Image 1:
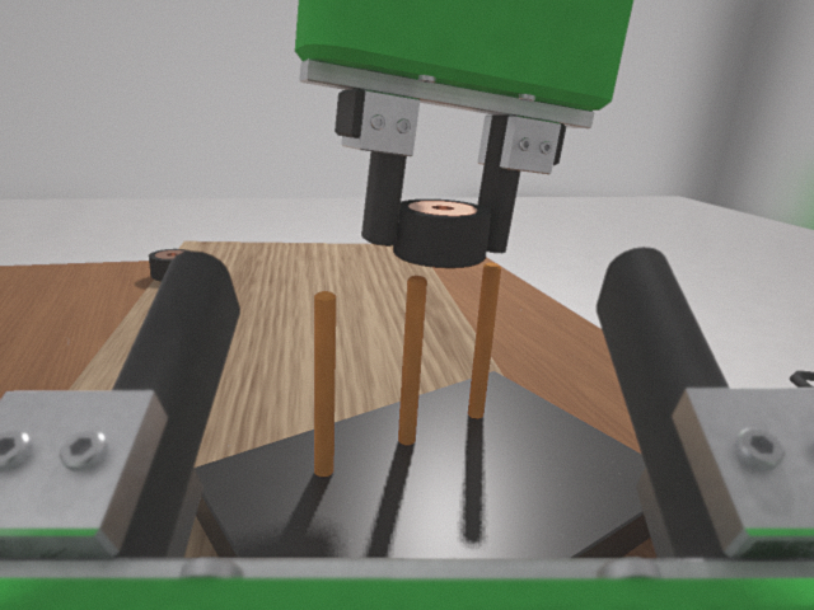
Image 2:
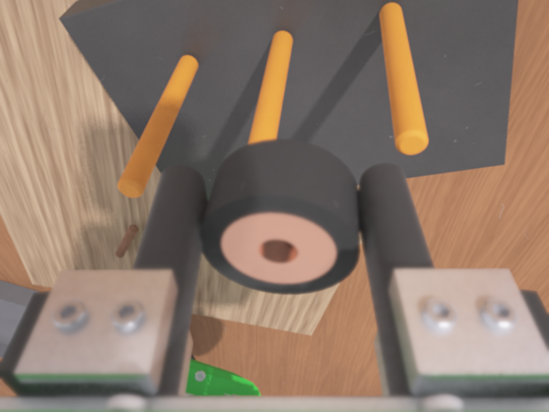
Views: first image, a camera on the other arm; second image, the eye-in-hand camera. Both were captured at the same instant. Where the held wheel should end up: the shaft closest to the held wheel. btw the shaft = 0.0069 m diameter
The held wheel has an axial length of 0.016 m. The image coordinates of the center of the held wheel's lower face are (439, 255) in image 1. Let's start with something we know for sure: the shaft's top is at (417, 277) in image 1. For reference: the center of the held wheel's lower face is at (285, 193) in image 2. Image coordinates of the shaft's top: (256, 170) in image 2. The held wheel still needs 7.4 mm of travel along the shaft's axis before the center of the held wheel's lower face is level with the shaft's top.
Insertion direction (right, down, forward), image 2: [0.11, -0.73, 0.67]
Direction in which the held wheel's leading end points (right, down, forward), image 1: [-0.06, 0.93, 0.35]
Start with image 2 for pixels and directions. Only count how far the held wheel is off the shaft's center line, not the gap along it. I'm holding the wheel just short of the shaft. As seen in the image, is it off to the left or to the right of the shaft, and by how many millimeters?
To the right, 7.6 mm
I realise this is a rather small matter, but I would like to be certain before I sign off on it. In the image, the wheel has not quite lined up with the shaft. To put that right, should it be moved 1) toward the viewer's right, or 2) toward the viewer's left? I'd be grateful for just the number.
2
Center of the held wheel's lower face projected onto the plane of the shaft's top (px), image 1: (437, 275)
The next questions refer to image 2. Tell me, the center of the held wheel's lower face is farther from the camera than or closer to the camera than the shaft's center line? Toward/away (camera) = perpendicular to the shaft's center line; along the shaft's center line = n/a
Closer
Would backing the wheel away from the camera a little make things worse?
No
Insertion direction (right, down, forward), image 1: [-0.06, 0.93, 0.35]
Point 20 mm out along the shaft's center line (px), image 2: (243, 235)
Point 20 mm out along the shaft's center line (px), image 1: (421, 220)
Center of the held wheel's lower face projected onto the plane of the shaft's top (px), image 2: (288, 170)
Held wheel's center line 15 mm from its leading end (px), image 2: (279, 245)
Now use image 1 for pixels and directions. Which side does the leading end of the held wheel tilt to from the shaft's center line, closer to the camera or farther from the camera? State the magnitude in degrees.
0°
